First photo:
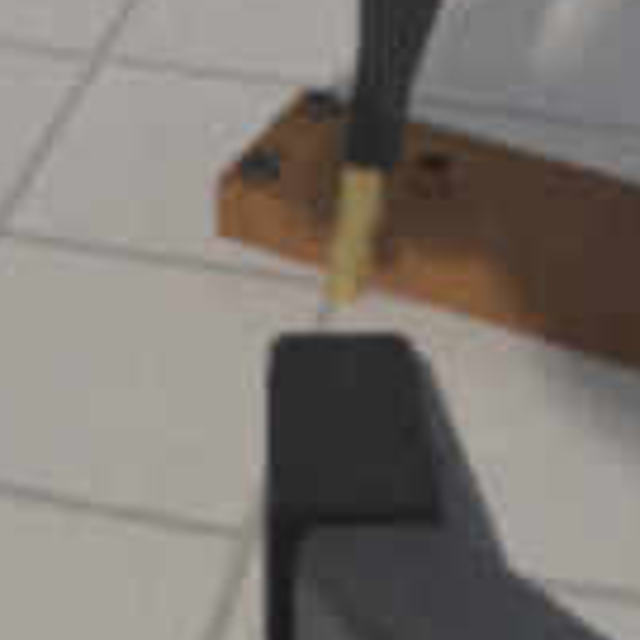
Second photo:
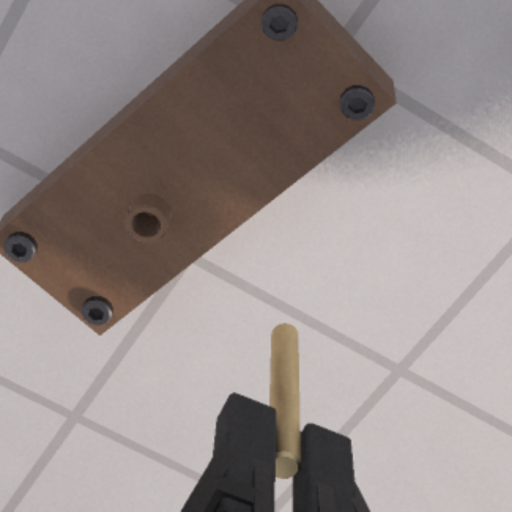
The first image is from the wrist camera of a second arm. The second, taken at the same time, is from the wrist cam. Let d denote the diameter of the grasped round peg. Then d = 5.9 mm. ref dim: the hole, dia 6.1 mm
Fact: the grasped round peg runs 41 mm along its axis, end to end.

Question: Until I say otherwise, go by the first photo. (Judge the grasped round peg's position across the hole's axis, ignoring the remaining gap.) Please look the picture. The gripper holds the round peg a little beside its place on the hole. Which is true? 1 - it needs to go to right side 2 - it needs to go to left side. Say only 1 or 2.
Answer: 1

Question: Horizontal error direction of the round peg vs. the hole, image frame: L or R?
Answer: L

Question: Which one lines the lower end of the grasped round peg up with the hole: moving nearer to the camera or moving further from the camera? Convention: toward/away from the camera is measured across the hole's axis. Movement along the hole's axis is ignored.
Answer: further
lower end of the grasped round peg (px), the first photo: [343, 295]
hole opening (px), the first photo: [432, 163]
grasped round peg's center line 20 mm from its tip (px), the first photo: [363, 187]
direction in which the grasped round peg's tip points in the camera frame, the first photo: [-0.12, 0.85, 0.52]
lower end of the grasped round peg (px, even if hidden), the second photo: [284, 333]
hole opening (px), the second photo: [145, 224]
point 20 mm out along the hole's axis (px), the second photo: [126, 282]
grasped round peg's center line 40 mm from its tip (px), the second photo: [284, 462]
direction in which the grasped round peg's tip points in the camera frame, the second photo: [0.00, -0.34, 0.94]
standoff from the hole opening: 0 mm
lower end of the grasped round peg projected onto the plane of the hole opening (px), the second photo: [285, 332]
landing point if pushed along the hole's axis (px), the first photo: [343, 298]

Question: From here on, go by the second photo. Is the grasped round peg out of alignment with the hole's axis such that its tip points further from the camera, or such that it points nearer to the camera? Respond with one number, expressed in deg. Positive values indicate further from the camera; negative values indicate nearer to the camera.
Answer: 6
